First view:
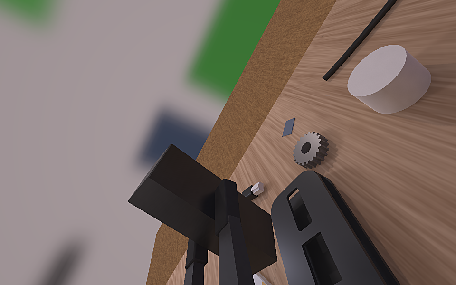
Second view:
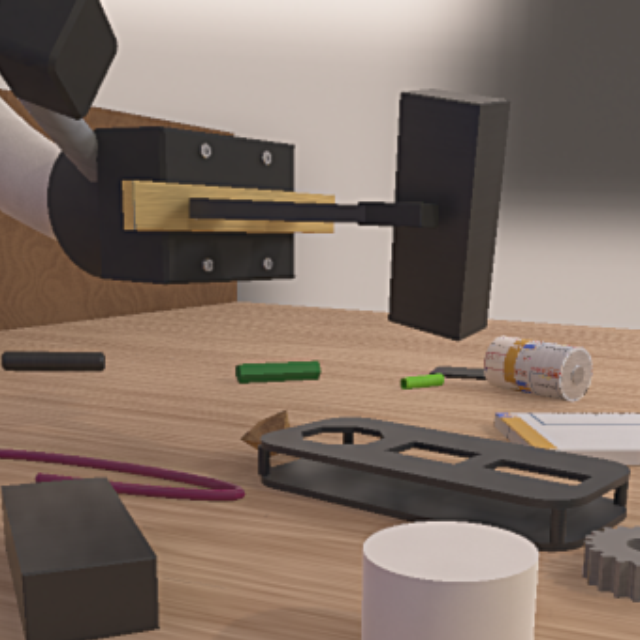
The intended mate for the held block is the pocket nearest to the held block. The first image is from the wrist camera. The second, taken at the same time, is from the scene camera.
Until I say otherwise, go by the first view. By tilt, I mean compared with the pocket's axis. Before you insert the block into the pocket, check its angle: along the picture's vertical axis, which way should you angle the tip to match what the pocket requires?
Up
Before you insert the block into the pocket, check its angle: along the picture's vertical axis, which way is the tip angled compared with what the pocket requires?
Down
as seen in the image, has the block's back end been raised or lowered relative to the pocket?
it's been raised.
